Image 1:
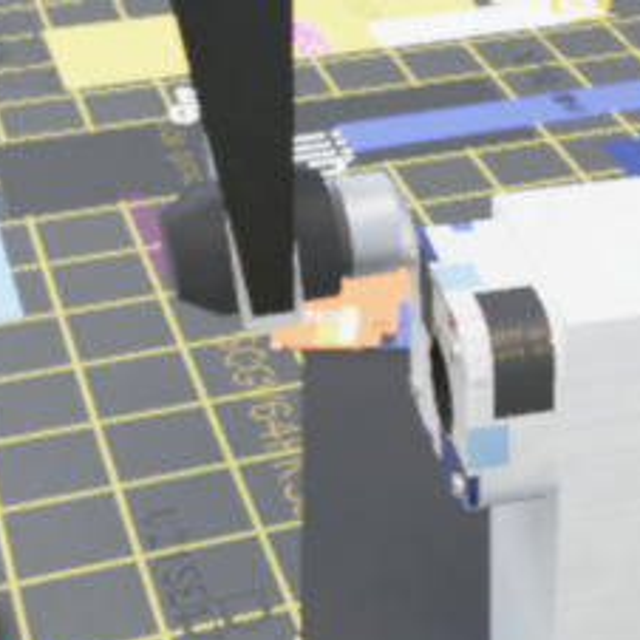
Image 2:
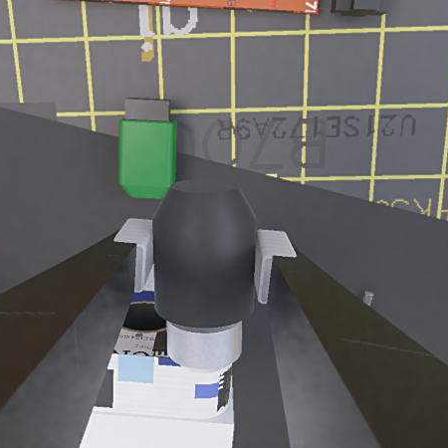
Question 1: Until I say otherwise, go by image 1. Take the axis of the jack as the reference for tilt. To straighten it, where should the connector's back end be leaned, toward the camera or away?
It should be leaned away from the camera.

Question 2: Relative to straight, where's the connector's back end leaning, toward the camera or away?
It's leaning toward the camera.

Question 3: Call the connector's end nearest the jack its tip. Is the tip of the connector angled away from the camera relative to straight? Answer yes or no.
yes

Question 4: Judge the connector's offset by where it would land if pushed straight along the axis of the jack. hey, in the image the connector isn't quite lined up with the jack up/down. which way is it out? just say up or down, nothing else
up

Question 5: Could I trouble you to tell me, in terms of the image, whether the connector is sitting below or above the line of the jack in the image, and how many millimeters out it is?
Above, 30 mm

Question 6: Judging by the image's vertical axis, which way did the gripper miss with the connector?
Up

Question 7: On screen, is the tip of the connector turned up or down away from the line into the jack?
up
